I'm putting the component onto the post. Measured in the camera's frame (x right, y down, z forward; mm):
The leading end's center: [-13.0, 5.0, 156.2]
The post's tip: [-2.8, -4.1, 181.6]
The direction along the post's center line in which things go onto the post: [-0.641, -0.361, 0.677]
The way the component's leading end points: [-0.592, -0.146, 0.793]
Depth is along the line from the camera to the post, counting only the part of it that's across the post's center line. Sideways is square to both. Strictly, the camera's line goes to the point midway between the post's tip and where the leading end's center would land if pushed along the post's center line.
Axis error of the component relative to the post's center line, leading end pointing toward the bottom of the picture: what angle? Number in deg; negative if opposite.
9
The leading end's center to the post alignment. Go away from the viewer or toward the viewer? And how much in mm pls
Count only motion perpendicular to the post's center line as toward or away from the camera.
Away, 21.3 mm
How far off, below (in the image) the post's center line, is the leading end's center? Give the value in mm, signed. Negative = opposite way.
13.8
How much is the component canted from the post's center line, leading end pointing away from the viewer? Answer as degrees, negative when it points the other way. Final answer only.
11
